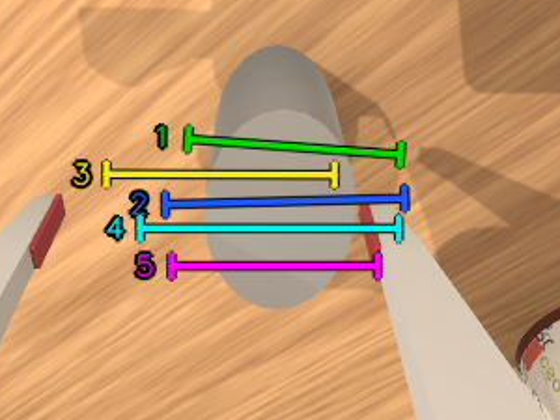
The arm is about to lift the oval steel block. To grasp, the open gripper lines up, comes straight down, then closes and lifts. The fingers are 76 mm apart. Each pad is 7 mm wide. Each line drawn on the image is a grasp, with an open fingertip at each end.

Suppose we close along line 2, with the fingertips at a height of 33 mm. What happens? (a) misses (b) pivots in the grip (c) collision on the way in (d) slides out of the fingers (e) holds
e
